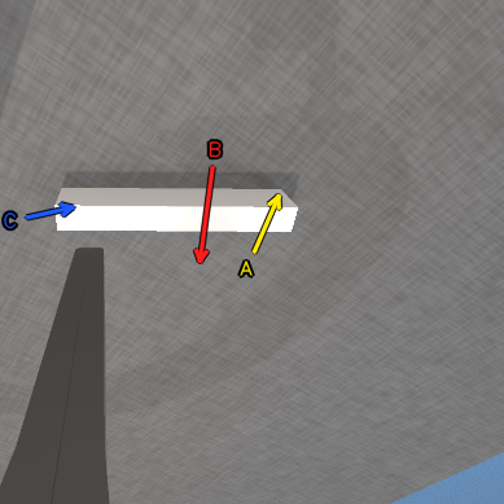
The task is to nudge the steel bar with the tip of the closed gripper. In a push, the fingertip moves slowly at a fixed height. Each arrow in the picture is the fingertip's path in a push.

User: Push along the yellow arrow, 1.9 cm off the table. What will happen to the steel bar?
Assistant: It slides, and turns counterclockwise by about 15° (seen from above).
